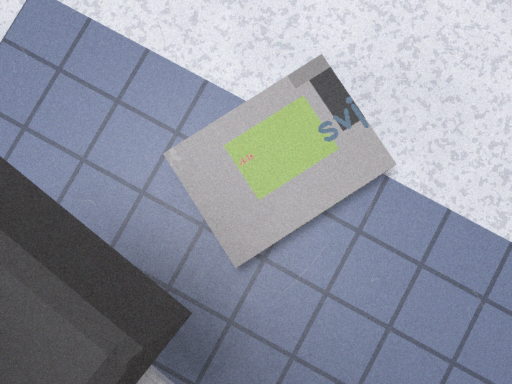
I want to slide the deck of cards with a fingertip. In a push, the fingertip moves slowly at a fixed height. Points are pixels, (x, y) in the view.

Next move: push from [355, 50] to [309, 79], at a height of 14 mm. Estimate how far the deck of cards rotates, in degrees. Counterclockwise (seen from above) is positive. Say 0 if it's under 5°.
8
